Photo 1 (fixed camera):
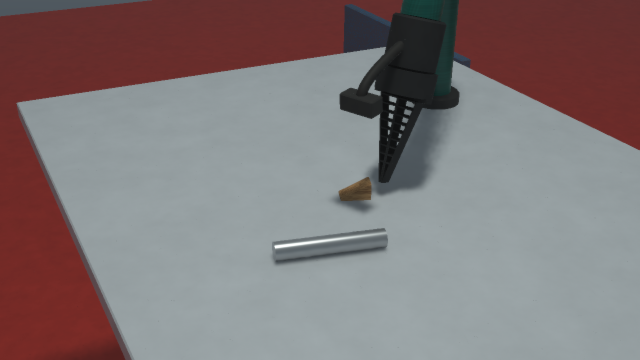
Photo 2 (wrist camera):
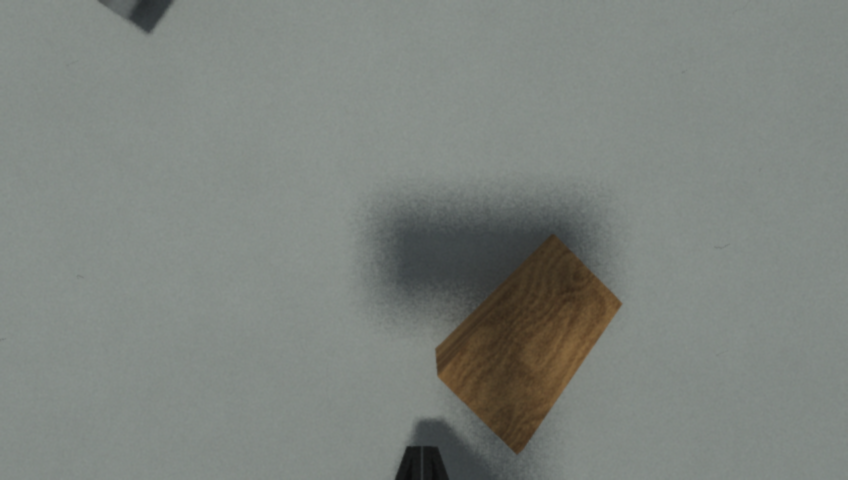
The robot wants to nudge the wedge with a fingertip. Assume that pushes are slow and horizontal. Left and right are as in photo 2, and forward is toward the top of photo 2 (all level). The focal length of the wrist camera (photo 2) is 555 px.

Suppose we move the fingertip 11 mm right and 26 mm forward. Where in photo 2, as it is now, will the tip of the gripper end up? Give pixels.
(470, 365)

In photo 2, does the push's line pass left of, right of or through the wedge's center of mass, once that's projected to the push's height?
Left of it

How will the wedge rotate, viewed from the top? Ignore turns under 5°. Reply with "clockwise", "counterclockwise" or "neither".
clockwise
